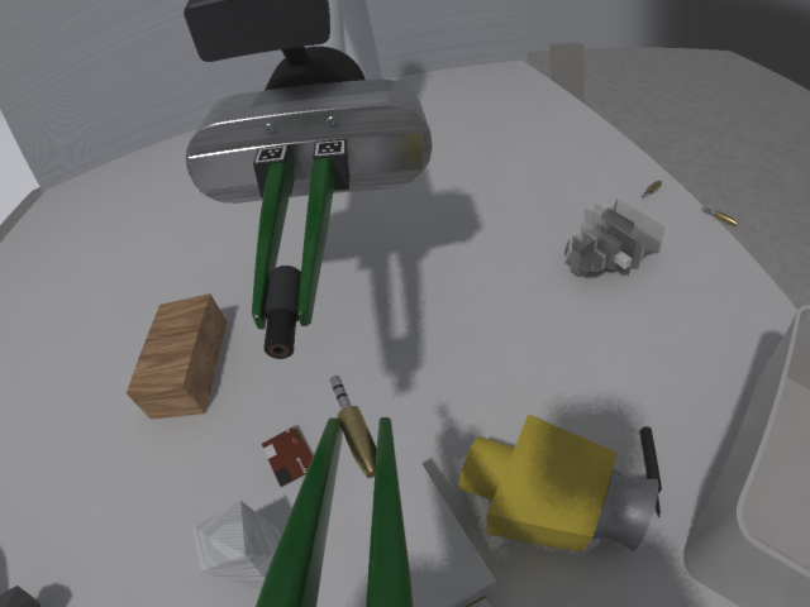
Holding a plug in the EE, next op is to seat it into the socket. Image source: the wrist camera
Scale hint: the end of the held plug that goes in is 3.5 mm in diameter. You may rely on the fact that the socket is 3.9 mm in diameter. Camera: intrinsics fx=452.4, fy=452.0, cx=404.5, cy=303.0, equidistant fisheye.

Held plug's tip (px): (334, 377)
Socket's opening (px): (278, 350)
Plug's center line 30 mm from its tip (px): (367, 457)
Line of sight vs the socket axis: 53°
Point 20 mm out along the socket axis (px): (274, 401)
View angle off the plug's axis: 56°
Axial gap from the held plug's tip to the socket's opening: 12 mm
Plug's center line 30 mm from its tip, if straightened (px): (335, 463)
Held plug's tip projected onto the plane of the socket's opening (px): (334, 347)
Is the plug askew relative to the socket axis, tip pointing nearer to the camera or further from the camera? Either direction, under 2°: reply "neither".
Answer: Further
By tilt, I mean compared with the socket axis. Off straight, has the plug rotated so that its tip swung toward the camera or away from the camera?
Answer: Away from the camera
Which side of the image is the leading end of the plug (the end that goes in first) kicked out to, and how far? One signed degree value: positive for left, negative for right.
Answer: 17°
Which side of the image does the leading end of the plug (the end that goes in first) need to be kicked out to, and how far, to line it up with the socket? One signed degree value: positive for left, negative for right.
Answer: -17°
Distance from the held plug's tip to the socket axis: 19 mm
